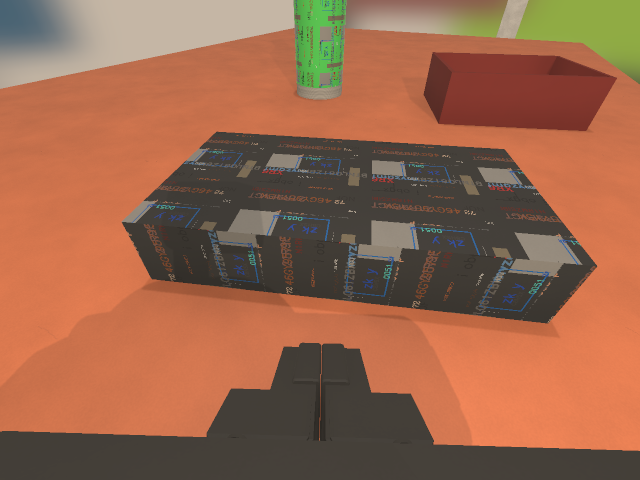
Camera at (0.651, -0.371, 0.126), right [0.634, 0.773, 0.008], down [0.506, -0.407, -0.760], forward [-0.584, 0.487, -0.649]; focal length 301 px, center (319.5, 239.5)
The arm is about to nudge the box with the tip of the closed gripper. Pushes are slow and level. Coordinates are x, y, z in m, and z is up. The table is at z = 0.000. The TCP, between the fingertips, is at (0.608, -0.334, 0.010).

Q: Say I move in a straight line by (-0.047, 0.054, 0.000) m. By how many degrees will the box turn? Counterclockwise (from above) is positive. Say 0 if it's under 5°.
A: 0

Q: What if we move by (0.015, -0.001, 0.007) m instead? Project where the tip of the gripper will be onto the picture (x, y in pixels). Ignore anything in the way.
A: (345, 397)

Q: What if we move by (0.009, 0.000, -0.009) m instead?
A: (335, 400)

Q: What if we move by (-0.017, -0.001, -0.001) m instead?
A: (294, 343)
